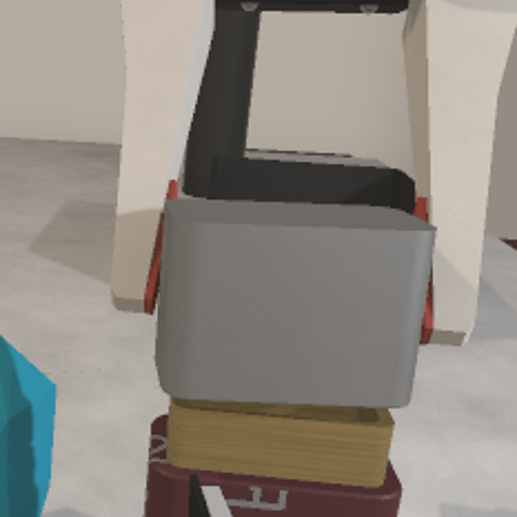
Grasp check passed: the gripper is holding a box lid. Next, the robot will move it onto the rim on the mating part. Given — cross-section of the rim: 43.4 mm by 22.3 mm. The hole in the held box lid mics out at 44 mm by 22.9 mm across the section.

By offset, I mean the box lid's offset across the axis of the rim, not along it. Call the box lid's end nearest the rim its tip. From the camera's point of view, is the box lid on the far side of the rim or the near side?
The near side
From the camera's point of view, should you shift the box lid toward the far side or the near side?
The far side
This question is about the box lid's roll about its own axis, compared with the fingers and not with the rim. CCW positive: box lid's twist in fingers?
+12.8°
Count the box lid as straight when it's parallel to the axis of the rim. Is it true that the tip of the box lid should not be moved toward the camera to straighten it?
Yes
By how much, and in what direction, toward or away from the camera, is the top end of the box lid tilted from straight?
2.8° away from the camera
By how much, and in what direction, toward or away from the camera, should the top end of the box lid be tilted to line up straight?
2.8° toward the camera
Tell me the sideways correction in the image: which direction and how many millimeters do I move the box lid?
Right, 0.7 mm
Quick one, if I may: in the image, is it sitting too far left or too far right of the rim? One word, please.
left
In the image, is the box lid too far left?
Yes
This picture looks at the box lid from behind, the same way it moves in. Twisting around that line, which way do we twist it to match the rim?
Clockwise.
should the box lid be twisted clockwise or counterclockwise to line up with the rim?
clockwise
